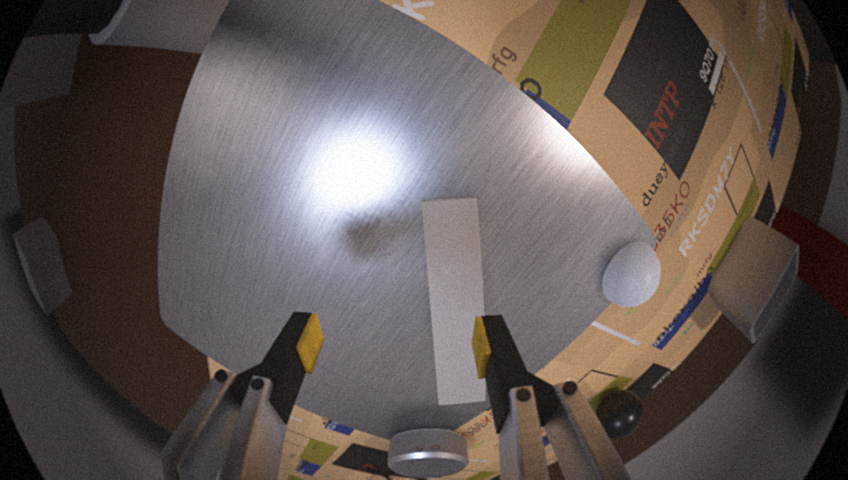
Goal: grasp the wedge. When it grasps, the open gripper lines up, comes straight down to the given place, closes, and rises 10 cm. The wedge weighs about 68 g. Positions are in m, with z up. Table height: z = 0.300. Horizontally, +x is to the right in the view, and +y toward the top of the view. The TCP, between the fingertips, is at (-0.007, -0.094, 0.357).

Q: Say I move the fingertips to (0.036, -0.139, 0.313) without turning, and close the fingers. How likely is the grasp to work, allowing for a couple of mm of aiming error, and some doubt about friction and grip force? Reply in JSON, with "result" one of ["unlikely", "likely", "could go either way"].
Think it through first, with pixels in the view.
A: Open fingertips: (425, 335) and (521, 331)
Their height above the table: 0.013 m
Way in: clear.
The fingers overlap it by 0.026 m from their tips.
Width at the pads: 0.030 m
Once gripped, the pads press on it about 10° from head-on.
Weight: about 68 g
Center of mass: (456, 324), 0.011 m horizontally from the middle of where it's gripped
The pads can hold that.
Answer: {"result": "likely"}
